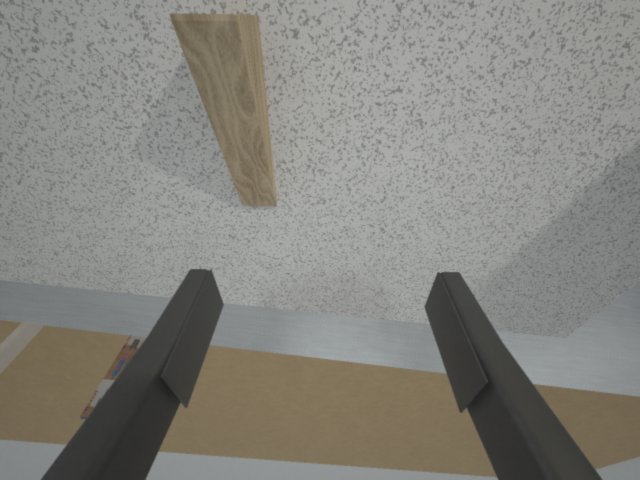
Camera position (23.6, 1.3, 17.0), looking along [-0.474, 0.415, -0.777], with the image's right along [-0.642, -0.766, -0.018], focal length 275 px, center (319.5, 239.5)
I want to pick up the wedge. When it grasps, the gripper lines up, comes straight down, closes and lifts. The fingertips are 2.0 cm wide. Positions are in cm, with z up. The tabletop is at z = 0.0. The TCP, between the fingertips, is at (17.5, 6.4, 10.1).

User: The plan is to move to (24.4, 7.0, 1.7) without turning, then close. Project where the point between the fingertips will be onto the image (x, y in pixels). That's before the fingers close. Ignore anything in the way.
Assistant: (229, 94)

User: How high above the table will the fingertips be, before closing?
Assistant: 1.7 cm

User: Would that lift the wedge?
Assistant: Yes
